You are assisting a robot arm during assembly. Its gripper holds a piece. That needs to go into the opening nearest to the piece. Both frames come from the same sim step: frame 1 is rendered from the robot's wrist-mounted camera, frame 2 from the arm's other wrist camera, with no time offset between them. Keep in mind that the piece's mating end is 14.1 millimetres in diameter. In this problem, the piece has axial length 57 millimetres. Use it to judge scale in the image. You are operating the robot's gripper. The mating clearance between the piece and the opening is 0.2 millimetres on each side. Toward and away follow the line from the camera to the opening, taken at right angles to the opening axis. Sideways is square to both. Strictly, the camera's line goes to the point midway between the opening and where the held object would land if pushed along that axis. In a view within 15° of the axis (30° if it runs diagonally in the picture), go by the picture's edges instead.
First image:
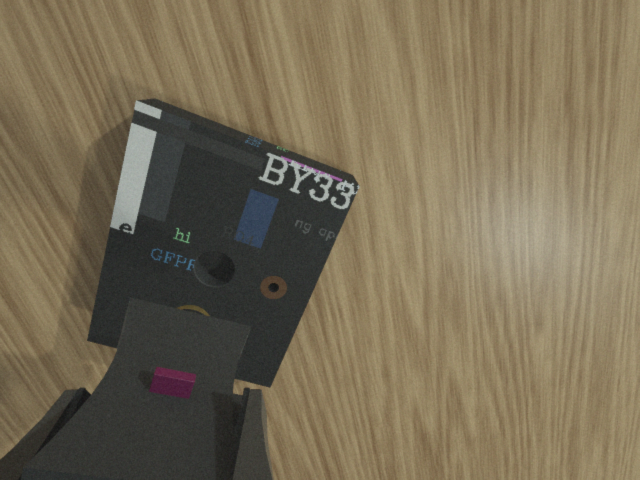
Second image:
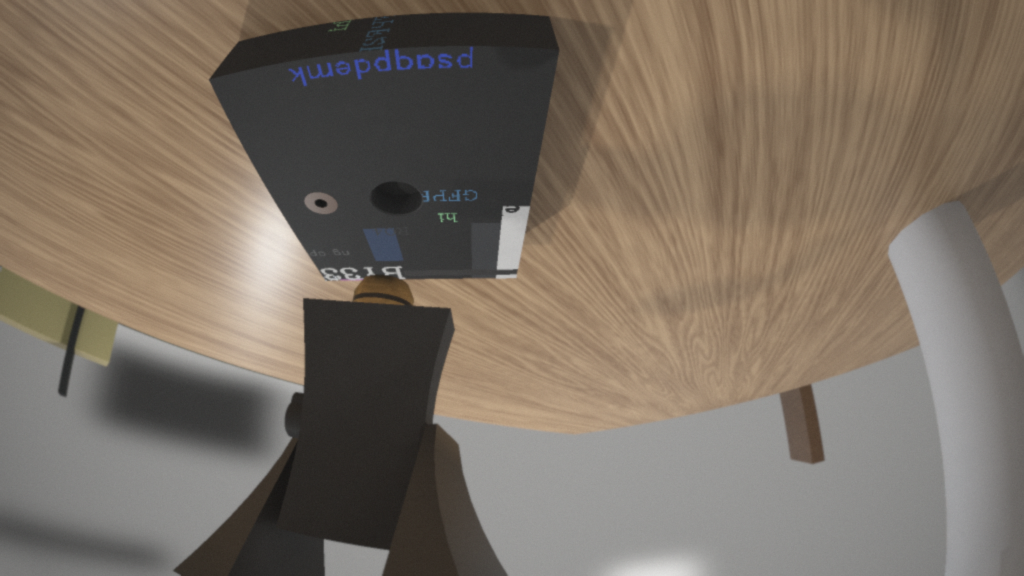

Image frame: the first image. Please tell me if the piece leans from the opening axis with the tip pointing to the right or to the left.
left
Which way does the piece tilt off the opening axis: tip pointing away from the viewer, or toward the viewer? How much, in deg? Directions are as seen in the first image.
away, 4°
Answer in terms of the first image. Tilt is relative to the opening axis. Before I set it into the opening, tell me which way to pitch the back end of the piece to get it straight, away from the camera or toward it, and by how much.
Away from the camera by 4°
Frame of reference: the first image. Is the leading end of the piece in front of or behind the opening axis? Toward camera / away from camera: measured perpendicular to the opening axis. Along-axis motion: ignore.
behind
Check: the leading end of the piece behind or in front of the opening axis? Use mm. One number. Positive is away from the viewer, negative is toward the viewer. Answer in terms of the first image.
+3.5
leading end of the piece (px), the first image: (190, 321)
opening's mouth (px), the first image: (214, 269)
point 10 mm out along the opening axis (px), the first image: (208, 282)
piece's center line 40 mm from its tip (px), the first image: (157, 430)
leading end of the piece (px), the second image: (385, 284)
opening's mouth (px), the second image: (396, 199)
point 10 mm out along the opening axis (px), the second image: (392, 229)
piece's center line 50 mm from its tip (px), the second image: (363, 506)
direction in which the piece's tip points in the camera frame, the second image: [0.03, -0.92, 0.39]
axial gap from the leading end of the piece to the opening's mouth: 28.0 mm
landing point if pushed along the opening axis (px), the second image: (397, 191)
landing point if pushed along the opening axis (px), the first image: (210, 276)
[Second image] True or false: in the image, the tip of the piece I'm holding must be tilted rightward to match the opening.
False
